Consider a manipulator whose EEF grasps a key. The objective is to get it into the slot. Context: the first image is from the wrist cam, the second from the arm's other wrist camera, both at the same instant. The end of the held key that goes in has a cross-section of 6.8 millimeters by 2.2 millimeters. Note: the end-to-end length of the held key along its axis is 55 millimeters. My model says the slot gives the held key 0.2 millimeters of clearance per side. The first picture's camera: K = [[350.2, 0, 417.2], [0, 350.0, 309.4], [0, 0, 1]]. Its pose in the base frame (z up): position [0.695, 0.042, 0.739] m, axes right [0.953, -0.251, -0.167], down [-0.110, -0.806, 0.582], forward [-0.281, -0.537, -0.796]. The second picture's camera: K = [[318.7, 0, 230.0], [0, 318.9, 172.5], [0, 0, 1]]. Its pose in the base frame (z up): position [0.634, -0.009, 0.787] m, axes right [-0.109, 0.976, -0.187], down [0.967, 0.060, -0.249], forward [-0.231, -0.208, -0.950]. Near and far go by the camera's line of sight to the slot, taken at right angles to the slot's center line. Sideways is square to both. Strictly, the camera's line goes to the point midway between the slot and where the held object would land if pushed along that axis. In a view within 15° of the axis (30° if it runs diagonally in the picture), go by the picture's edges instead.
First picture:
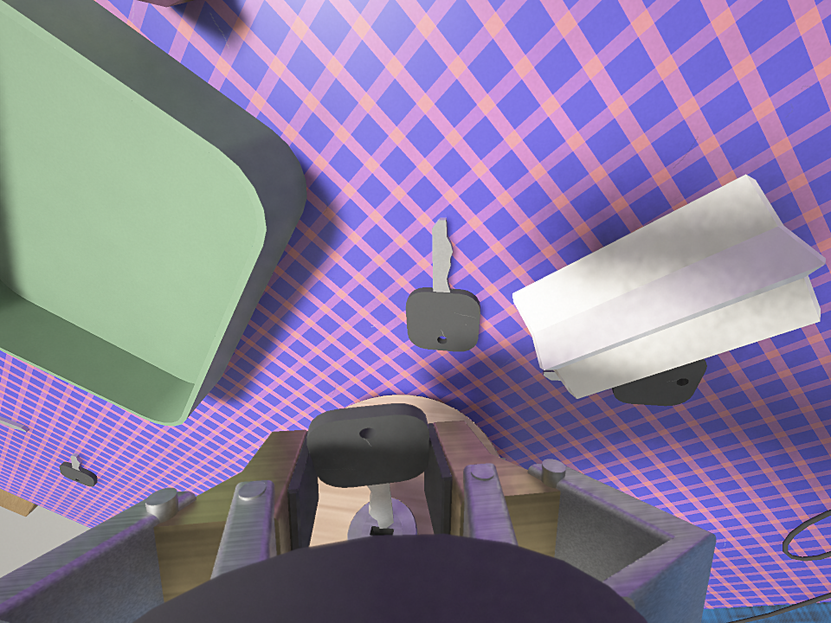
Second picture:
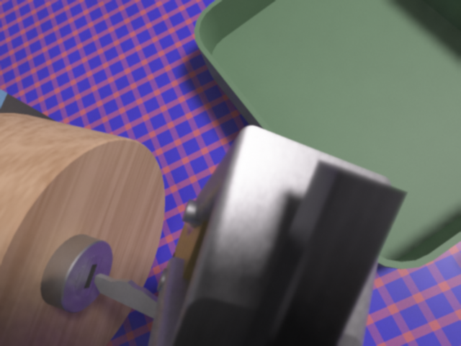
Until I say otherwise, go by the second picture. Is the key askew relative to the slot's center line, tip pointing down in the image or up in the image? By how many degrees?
up, 4 degrees

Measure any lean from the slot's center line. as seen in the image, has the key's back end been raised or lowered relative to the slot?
it's been lowered.

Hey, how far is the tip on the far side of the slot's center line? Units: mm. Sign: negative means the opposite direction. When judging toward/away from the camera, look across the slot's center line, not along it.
1.7

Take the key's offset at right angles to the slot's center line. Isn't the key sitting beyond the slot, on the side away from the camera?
Yes

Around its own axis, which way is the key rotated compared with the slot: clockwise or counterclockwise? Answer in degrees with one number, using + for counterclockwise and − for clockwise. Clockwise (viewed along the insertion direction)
16

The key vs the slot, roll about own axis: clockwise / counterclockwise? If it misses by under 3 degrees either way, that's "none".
counterclockwise

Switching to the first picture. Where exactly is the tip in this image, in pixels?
(383, 524)

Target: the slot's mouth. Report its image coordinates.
(381, 532)

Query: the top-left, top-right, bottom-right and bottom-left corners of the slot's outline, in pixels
(371, 525), (394, 529), (392, 538), (369, 535)

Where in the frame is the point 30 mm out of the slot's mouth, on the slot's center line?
(365, 481)

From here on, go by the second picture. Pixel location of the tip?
(97, 277)

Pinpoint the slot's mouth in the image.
(90, 276)

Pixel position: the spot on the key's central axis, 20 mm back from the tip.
(152, 303)

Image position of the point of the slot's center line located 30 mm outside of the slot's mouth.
(178, 308)

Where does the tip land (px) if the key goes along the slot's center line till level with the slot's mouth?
(93, 276)

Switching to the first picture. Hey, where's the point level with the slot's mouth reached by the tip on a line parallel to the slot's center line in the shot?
(383, 526)

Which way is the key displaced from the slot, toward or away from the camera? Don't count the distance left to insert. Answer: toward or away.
away
